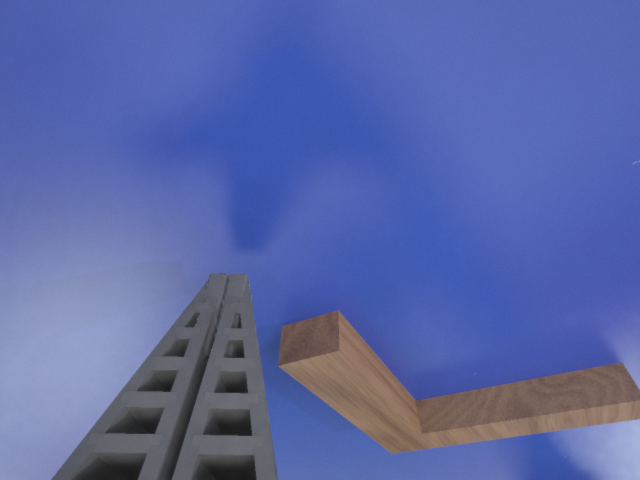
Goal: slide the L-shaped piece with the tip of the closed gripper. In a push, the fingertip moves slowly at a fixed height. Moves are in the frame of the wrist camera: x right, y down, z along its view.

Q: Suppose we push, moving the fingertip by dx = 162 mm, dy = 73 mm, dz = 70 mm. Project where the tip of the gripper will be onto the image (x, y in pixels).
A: (571, 411)

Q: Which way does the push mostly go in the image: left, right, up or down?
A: right

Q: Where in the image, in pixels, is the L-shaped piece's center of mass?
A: (438, 402)

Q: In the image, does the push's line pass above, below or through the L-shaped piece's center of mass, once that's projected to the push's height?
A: Above it

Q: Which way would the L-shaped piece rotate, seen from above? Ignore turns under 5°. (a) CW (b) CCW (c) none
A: a
